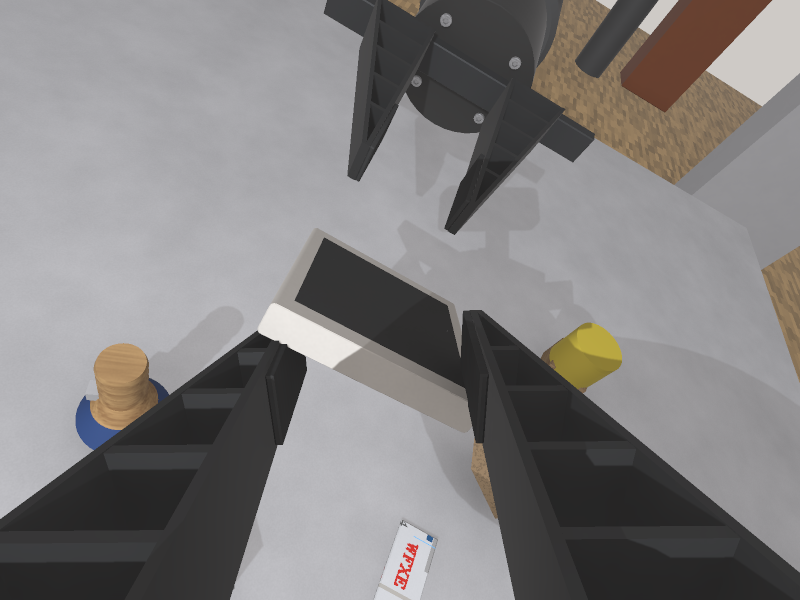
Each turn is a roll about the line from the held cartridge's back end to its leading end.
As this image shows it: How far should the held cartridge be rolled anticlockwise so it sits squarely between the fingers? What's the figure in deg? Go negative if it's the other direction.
31

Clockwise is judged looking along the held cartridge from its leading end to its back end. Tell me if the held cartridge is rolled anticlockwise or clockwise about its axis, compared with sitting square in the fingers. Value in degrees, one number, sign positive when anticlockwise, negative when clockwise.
31

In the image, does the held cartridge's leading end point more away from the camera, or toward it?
Away
